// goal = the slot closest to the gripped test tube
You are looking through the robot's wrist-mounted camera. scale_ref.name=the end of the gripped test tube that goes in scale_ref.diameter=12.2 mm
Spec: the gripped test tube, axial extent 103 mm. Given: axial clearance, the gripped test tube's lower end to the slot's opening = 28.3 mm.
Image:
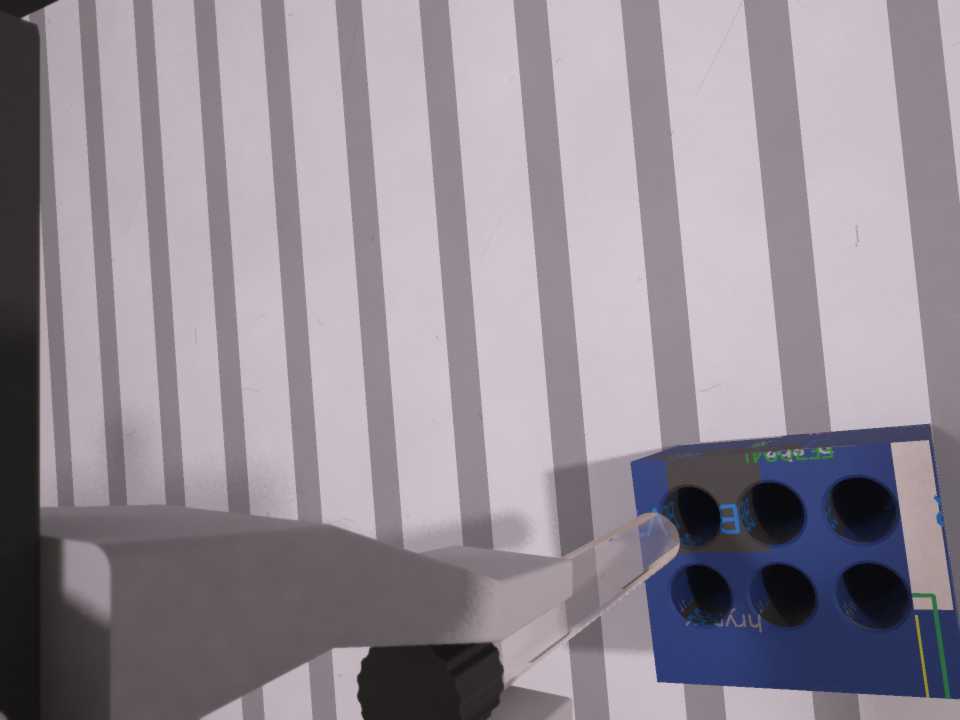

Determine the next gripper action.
It's lined up and straight, so push it straight in.
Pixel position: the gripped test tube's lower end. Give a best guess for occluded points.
(654, 538)
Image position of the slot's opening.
(689, 517)
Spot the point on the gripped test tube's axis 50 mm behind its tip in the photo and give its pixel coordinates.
(572, 591)
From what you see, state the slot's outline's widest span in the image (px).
62 px
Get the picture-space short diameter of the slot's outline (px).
57 px
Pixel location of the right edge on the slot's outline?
(720, 519)
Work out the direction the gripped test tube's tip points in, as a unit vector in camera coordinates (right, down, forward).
[0.48, 0.00, 0.88]
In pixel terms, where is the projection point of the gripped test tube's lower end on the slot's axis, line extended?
(658, 537)
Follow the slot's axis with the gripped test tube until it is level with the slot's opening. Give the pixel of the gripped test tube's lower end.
(686, 517)
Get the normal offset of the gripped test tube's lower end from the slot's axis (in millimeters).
1 mm
